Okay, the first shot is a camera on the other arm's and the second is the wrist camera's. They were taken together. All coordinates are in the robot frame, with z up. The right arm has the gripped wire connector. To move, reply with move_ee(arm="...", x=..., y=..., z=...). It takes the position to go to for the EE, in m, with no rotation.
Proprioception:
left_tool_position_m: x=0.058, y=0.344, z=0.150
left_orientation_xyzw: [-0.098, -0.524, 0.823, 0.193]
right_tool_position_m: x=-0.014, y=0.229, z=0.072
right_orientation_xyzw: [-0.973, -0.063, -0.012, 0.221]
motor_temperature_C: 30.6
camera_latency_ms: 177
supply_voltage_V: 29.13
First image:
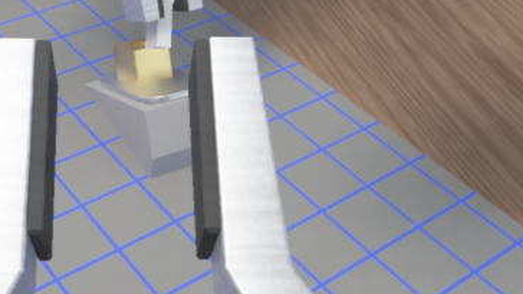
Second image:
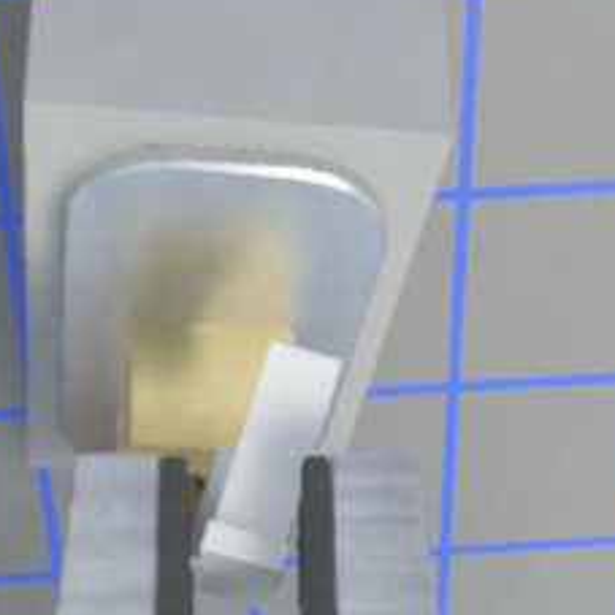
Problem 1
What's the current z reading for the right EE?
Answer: 0.072 m
